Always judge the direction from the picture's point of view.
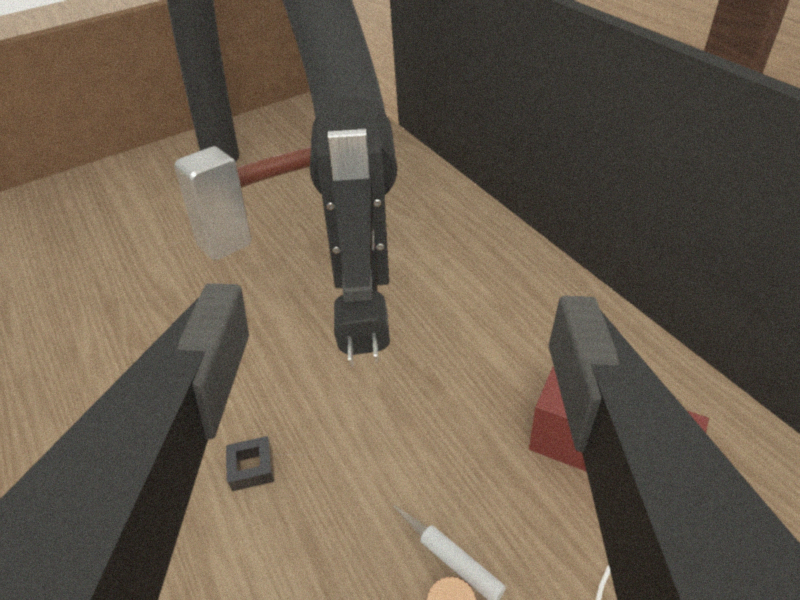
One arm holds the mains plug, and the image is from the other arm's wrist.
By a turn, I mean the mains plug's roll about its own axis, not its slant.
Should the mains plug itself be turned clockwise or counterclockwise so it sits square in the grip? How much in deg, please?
clockwise, 5°
